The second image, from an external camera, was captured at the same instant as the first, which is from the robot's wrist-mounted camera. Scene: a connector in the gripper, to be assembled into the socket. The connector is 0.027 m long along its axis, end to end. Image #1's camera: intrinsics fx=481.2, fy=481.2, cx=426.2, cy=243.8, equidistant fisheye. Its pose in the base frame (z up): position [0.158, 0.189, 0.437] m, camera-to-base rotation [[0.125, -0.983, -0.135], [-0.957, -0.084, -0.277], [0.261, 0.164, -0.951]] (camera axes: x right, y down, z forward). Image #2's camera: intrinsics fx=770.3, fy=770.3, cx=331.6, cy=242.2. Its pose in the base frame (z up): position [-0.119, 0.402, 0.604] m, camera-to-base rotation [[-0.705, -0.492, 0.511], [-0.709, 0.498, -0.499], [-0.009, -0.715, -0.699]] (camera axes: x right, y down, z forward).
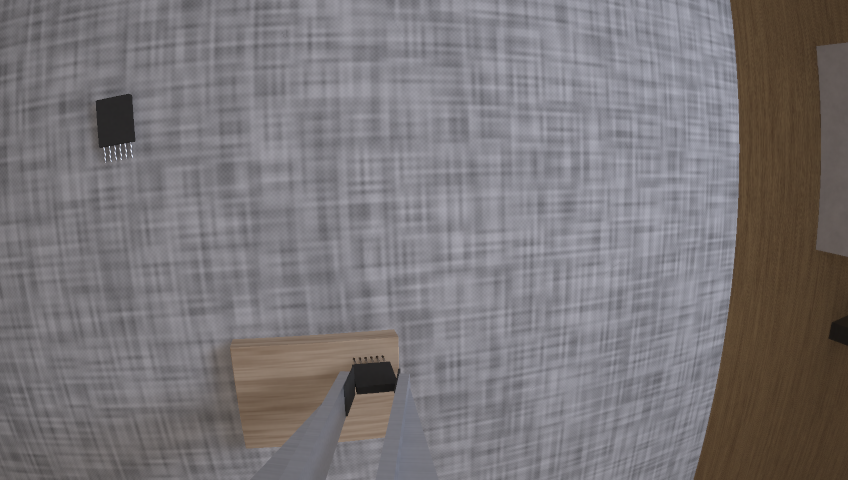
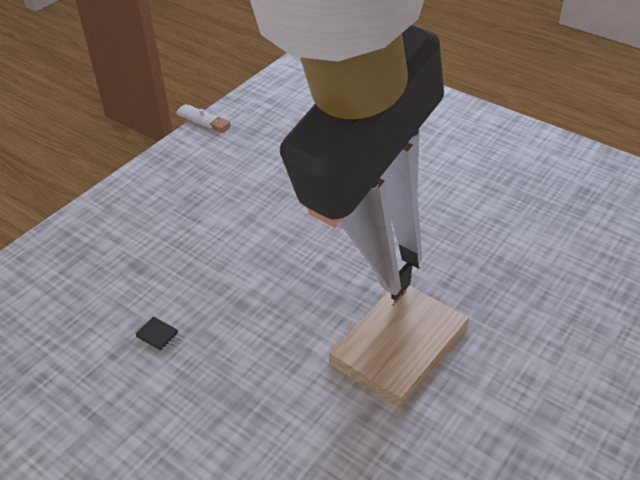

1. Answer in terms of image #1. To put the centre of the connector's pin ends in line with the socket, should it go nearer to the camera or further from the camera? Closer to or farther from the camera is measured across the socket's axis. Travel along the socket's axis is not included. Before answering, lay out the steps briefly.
Image #1: tip at (369, 359), socket at (368, 357)
Image #2: tip at (399, 298), socket at (398, 298)
Let g be the gap along the axis, d the offset away from image #1's camera, and s the offset to the right in image #1
s ≈ 0.0 mm
In image #1 it looks 0.9 mm out along the axis: 0.41 g + 0.91 d = 0.9
In image #2 it looks 0.1 mm out along the axis: 0.66 g - 0.18 d + 0.73 s = 0.1
Solving: g = 0.4 mm, d = 0.8 mm
So: Nearer
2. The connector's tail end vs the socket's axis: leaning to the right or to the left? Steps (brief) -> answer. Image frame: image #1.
Tip at (369, 359)
20 mm back along its center line: (375, 380)
If it were straight, that would be at (376, 379)
The difference has a component of 2.1 px to the left
At about 2.51 px/mm, that's 2.1 / 2.51 = 0.8 mm
Its tail end leans asin(0.8 / 20) = 2° that way, so its tip points to the right
So: Left
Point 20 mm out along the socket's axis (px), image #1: (375, 377)
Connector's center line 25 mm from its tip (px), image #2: (402, 272)
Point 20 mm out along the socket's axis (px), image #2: (400, 276)
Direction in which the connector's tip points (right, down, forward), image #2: [0.00, 0.68, 0.73]
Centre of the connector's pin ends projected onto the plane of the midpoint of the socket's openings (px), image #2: (399, 299)
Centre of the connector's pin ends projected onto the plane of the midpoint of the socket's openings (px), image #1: (368, 359)
